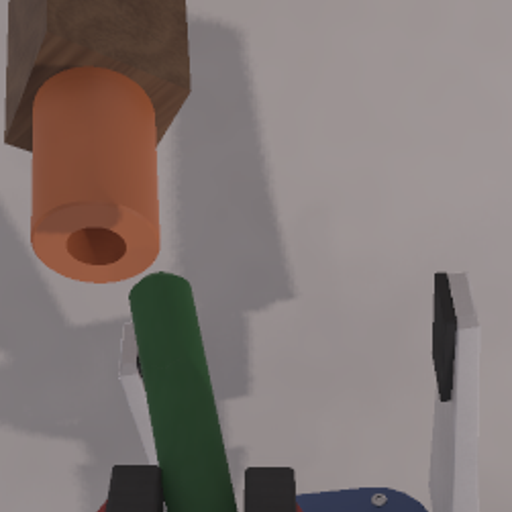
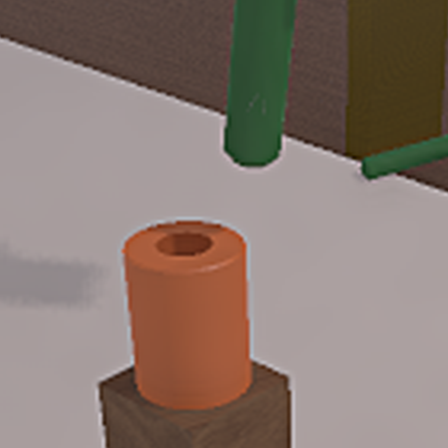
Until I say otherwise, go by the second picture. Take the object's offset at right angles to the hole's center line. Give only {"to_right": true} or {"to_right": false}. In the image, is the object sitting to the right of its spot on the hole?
{"to_right": true}

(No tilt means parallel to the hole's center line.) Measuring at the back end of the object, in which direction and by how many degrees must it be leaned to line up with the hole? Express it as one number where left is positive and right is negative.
+7°

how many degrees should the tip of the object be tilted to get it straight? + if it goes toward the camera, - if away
+2°

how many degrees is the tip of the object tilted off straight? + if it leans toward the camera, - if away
-2°

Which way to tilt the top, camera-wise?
Away from the camera.

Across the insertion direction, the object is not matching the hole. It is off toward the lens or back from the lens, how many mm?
Back from the lens, 3 mm.

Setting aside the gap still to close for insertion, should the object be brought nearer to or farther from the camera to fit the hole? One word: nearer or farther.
nearer
